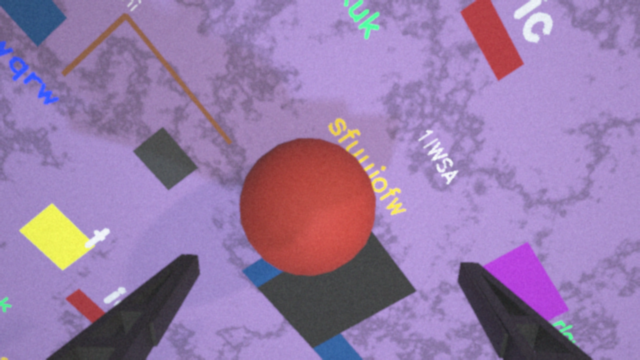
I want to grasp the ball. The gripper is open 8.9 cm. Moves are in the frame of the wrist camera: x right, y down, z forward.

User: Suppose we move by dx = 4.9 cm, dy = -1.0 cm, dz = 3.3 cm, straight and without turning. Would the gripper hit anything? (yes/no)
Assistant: yes

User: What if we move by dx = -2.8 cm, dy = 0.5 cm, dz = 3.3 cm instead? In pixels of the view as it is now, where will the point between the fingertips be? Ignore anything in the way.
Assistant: (260, 262)

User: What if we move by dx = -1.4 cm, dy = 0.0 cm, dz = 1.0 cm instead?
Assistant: (290, 261)

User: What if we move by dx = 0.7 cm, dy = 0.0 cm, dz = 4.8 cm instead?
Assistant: (340, 243)
